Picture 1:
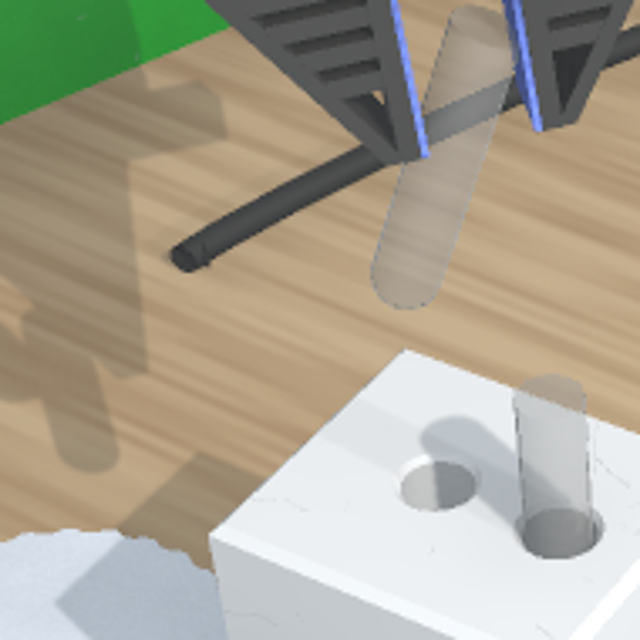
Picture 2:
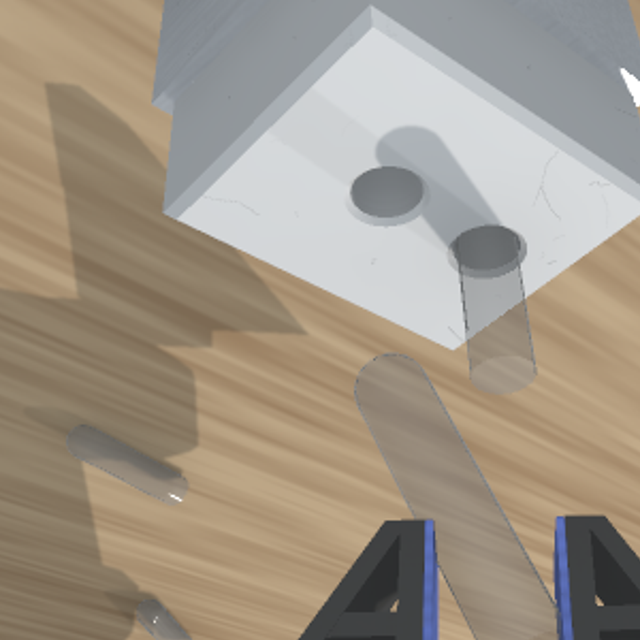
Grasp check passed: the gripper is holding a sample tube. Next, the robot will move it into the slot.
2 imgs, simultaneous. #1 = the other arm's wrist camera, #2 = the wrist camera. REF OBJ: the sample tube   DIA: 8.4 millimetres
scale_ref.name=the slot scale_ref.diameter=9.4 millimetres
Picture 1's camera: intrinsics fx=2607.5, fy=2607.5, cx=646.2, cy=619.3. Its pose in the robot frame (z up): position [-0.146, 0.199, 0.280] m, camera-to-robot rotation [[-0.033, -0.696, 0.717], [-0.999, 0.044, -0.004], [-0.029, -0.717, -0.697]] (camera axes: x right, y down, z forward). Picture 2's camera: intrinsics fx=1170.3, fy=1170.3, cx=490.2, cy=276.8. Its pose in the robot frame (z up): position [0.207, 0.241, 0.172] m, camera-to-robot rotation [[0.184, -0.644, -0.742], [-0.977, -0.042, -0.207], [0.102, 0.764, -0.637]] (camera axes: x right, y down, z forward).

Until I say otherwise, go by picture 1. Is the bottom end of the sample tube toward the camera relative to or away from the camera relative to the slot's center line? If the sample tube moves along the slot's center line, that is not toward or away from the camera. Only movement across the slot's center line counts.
away
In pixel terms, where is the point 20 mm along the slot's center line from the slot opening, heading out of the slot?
(423, 354)
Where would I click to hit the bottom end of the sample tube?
(397, 302)
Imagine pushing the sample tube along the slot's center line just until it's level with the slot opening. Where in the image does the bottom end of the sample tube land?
(418, 476)
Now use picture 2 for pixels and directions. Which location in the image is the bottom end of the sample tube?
(377, 363)
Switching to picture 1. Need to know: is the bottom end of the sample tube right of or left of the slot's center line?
left
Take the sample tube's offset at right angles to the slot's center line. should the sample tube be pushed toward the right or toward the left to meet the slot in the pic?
toward the right
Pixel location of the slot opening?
(437, 481)
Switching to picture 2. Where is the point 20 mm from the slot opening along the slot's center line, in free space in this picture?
(395, 319)
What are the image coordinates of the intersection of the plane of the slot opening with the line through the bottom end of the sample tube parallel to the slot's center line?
(368, 190)
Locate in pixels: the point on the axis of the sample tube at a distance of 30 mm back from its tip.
(497, 587)
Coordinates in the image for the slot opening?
(387, 197)
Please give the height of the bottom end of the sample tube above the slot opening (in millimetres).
27.2 mm
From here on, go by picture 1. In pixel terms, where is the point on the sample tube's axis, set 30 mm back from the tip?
(468, 85)
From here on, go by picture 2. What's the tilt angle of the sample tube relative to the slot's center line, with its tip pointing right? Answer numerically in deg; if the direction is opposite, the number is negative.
-21
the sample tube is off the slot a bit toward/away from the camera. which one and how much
toward, 1.4 mm
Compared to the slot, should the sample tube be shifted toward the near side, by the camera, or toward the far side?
Toward the far side, 1.4 mm.
